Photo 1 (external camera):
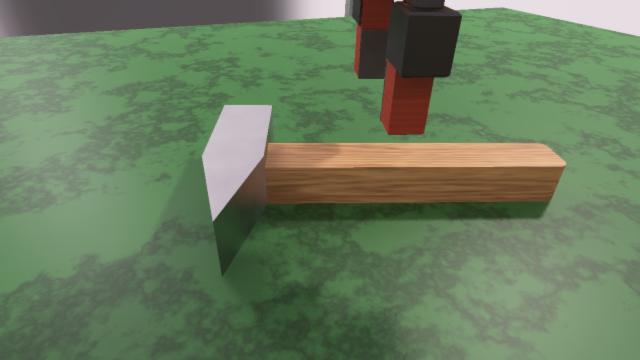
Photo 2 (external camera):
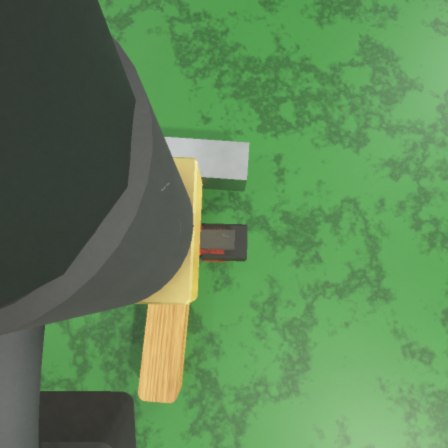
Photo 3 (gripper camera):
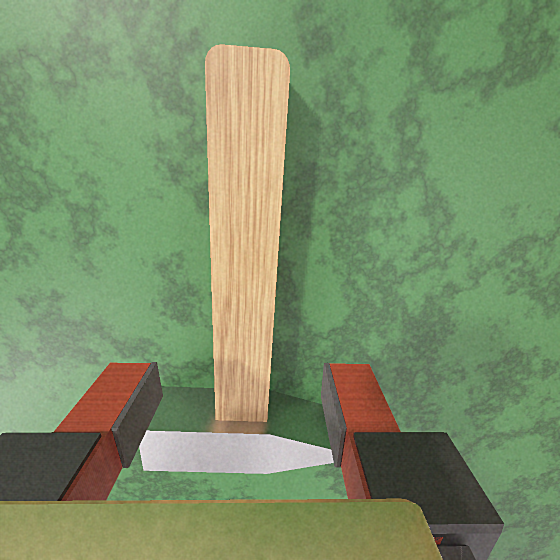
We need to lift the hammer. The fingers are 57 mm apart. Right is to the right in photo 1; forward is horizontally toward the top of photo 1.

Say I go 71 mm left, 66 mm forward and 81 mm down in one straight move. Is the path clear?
No
